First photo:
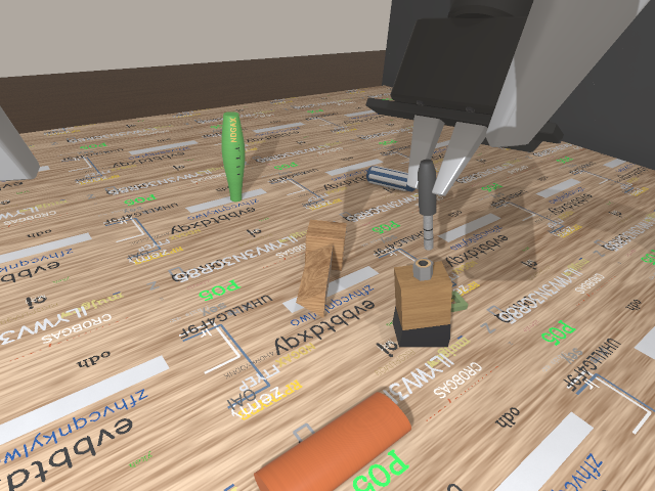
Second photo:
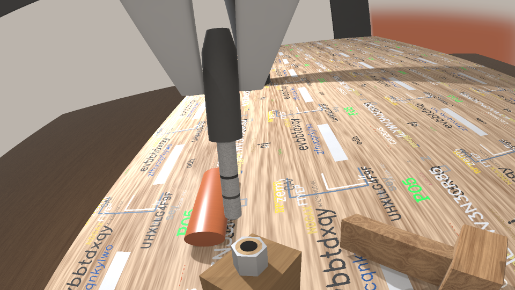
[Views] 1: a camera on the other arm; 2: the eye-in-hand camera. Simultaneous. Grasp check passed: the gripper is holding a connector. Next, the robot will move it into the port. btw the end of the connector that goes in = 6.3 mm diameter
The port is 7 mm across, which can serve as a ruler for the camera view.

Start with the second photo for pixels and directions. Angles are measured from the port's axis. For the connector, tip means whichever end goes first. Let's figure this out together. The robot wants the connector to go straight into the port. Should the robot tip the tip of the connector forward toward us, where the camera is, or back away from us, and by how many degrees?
Back away from us, 2 degrees.
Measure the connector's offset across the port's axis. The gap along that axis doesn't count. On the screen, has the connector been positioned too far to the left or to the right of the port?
It has been positioned too far to the left.
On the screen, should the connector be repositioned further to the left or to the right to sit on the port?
It should be repositioned further to the right.
